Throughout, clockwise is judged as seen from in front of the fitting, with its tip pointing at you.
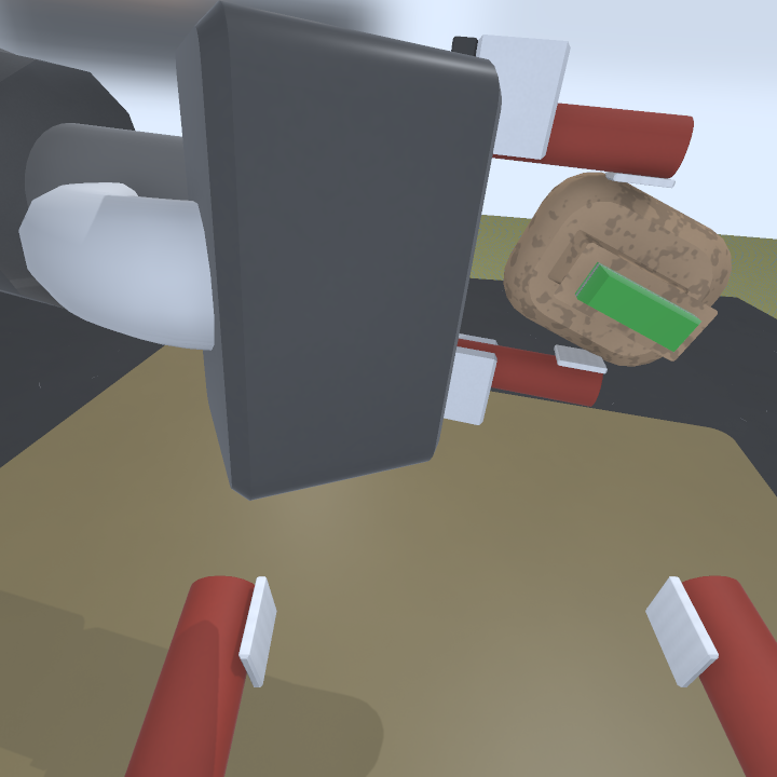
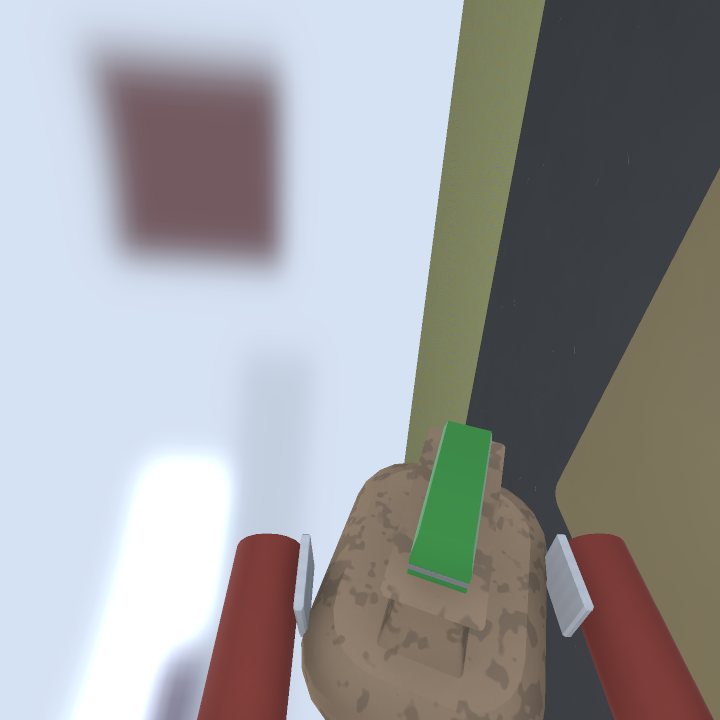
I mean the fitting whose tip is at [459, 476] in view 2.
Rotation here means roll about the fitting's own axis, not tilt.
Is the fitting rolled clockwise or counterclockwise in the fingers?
Clockwise

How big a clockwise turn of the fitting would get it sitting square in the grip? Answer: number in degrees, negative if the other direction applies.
-19.4
